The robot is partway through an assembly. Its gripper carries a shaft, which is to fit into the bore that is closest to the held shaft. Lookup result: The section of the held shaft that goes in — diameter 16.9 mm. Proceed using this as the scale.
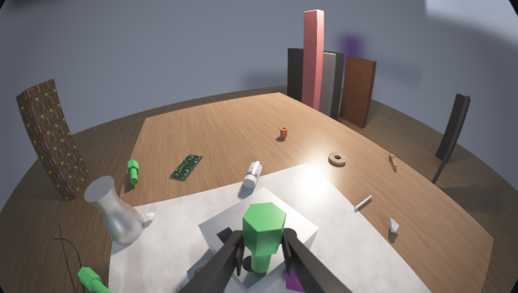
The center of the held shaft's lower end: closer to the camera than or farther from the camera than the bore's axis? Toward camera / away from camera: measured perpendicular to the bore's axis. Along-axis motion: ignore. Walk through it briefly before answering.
Lower end at (260, 265), bore at (251, 263)
Gap along the axis ≈ 4.7 mm
Pushed straight in, it lands at (260, 267)
Its miss has a component of 4.3 px closer to the camera
Scale that way ≈ 0.91 px/mm
Offset = 4.3 / 0.91 = 4.7 mm
Final answer: Closer
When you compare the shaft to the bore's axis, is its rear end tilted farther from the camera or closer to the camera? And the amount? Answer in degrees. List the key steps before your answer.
Lower end at (260, 265)
50 mm back along its center line: (263, 235)
If it were straight, that would be at (258, 241)
The difference has a component of 5.8 px farther from the camera
At about 1.15 px/mm, that's 5.8 / 1.15 = 5.0 mm
Its rear end leans asin(5.0 / 50) = 6° that way, so its lower end points closer to the camera
Final answer: 6 deg farther
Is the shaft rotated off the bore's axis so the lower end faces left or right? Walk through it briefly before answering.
Lower end at (260, 265)
50 mm back along its center line: (263, 235)
If it were straight, that would be at (258, 241)
The difference has a component of 5.2 px right
At about 1.38 px/mm, that's 5.2 / 1.38 = 3.8 mm
Its rear end leans asin(3.8 / 50) = 4° that way, so its lower end points left
Final answer: Left
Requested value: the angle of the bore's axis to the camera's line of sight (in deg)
22
